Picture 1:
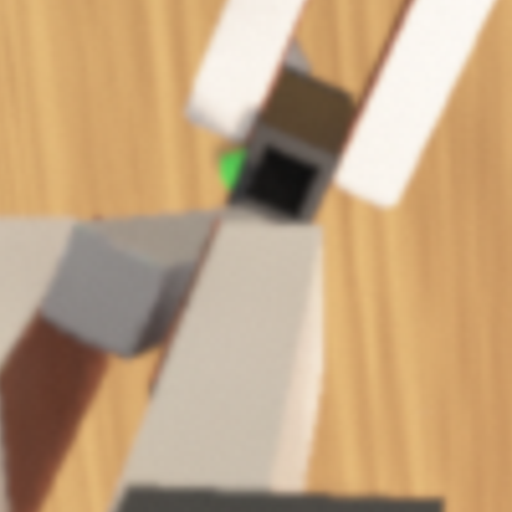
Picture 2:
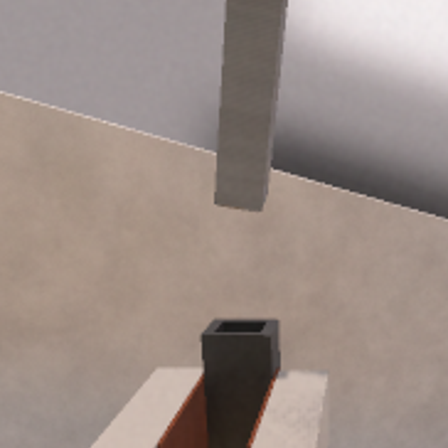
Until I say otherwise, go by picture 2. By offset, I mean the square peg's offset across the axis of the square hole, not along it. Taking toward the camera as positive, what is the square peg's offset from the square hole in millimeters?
-3 mm

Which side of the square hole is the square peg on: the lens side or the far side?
the far side

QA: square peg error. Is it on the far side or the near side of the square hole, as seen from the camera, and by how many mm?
Far side, 3 mm

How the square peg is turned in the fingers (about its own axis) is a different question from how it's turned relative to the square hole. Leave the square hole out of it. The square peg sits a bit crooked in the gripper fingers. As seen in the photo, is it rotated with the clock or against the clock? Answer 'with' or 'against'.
with

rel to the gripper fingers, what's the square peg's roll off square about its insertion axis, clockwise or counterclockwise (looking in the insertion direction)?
clockwise

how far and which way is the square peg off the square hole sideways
1 mm right

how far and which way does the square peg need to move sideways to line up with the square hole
1 mm left

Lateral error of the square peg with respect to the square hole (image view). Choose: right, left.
Right

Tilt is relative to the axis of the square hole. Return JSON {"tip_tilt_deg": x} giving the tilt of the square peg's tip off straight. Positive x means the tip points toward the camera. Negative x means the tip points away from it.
{"tip_tilt_deg": -15.7}

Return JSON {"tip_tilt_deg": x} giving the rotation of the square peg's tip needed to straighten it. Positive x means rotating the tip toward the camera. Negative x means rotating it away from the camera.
{"tip_tilt_deg": 15.7}

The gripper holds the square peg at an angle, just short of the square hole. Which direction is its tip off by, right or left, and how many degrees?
Left, 7.0 degrees

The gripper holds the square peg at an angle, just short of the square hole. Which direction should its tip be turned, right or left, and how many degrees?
Right, 7.0 degrees

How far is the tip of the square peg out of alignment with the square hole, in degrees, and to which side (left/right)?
7.0 degrees, left
